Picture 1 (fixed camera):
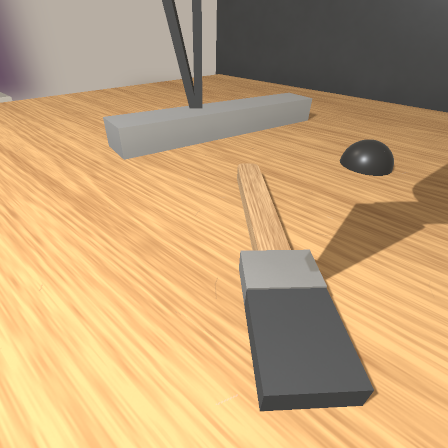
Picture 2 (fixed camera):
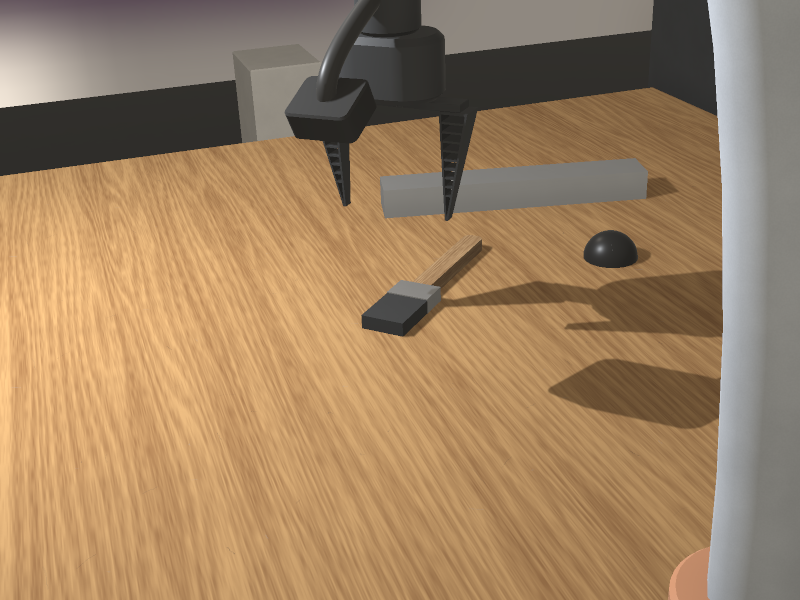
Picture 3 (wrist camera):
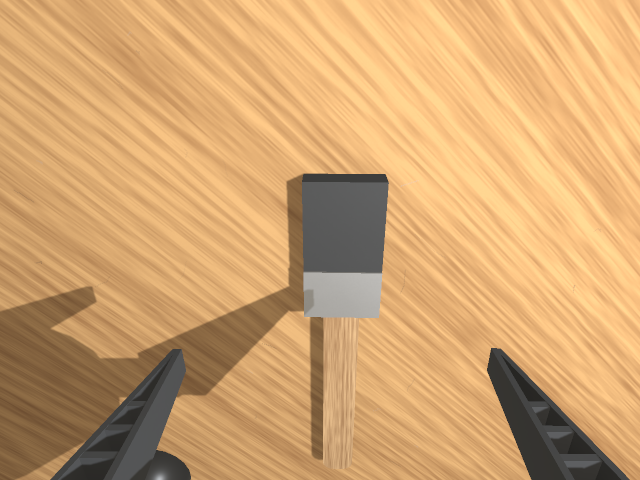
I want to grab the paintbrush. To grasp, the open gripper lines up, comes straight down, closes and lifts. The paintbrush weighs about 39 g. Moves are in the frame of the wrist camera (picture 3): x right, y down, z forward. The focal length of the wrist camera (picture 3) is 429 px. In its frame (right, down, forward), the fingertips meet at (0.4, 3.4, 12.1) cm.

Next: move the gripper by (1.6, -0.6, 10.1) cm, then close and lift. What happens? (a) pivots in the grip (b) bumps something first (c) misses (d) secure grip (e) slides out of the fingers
d
